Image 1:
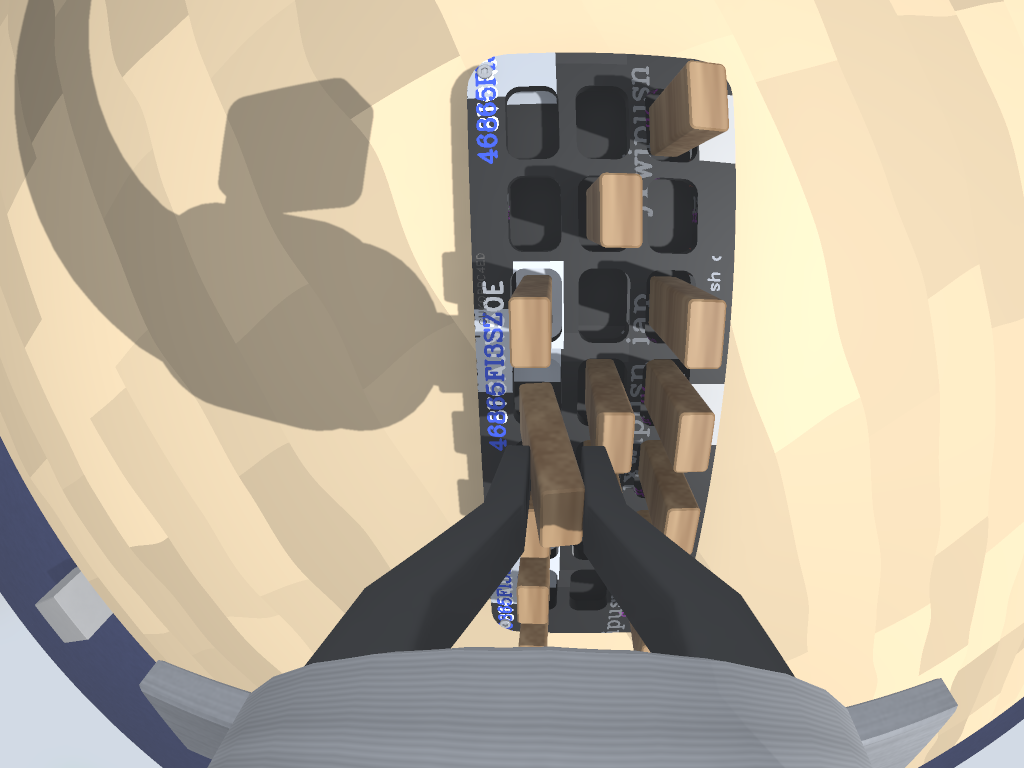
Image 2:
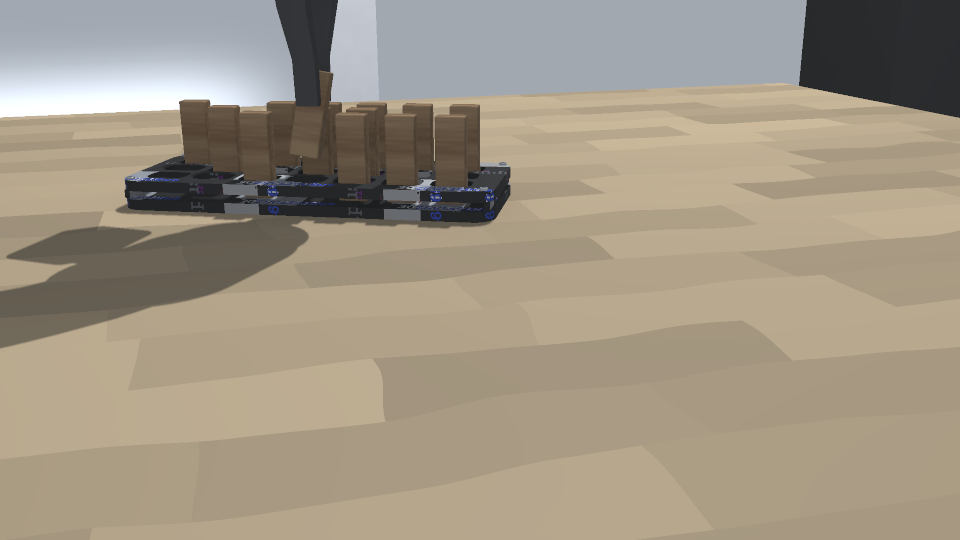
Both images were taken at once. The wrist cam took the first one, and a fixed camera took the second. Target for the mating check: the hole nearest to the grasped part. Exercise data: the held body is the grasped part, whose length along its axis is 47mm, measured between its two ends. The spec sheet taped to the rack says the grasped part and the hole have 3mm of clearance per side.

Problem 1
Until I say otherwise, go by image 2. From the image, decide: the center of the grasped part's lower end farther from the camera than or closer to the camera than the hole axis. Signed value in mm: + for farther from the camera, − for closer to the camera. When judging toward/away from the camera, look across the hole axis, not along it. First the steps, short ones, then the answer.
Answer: Image 2: tip at [305, 156], hole at [306, 179]
Image 1: tip at [535, 407], hole at [537, 392]
Let g be the gap along the axis, d the offset away from image 2's camera, and s the offset to the right in image 2
s ≈ -0.1 mm
In image 2 it looks 12.4 mm out along the axis: 0.98 g + 0.21 d = 12.4
In image 1 it looks 0.0 mm across the axis (right is positive): 0.89 d + 0.45 s = 0.0
Solving: g = 12.6 mm, d = 0.1 mm
=> +0.1

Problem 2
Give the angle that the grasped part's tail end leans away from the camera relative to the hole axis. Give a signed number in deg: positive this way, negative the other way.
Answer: +6
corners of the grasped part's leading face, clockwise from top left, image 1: [520, 384], [550, 383], [549, 429], [521, 431]
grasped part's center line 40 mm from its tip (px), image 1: [557, 498]
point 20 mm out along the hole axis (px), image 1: [534, 417]
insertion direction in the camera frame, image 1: [0.09, -0.32, 0.94]
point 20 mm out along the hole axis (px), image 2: [304, 143]
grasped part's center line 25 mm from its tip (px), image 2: [311, 111]
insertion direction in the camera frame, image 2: [0.01, 0.95, 0.30]
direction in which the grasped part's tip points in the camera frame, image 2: [-0.17, 0.97, 0.17]
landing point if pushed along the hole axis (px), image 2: [306, 179]
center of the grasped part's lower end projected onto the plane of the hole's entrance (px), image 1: [537, 392]

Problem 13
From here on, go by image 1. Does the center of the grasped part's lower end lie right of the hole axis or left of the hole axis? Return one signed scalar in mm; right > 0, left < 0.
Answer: 0.0

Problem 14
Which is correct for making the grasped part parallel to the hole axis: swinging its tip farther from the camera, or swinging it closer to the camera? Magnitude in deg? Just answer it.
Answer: farther, 8°

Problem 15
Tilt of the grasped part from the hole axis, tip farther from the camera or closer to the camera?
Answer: closer
